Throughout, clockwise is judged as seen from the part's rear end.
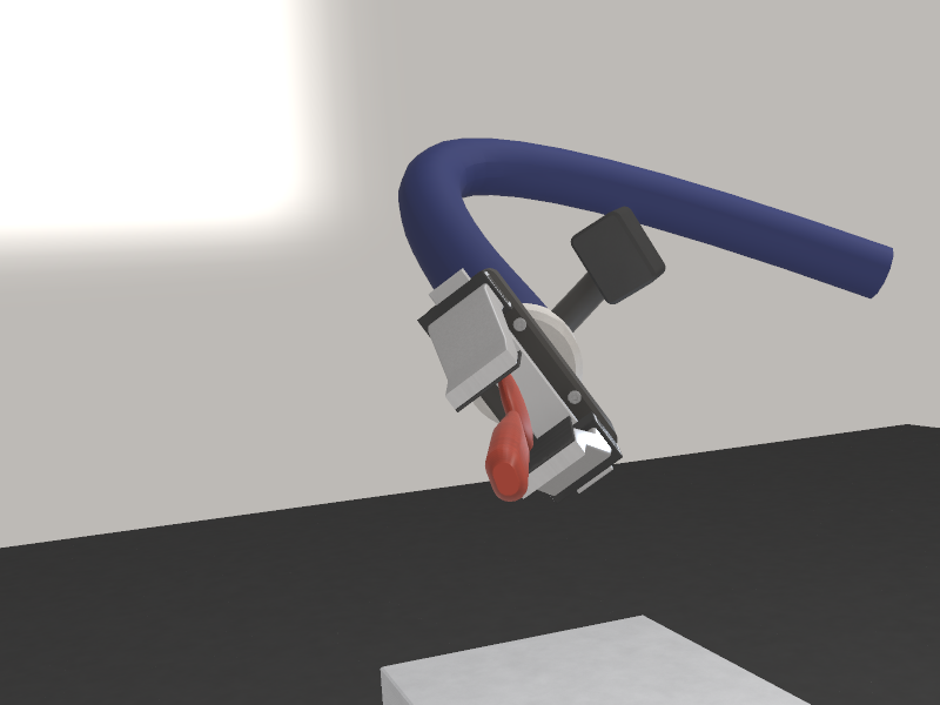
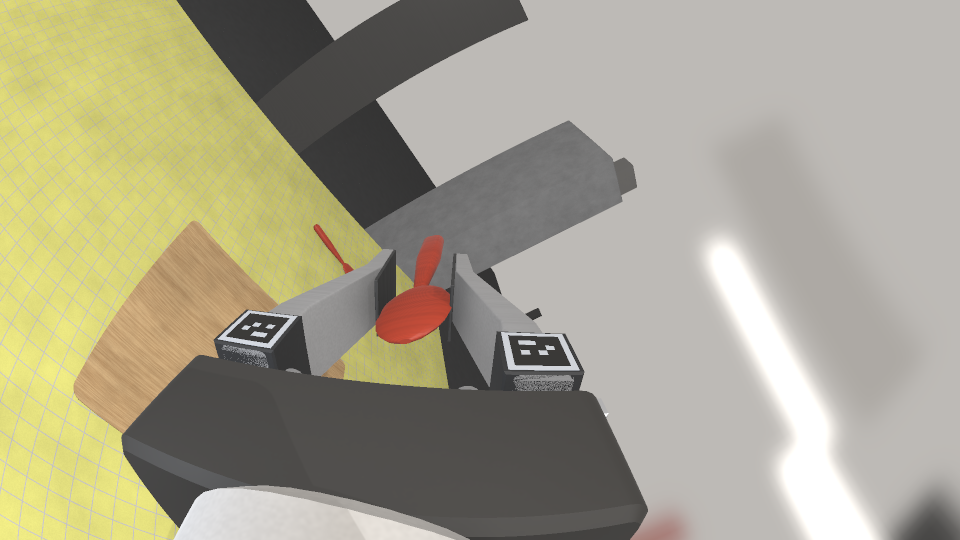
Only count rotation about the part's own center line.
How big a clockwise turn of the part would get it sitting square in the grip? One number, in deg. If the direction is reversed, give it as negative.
16
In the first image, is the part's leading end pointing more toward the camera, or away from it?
toward
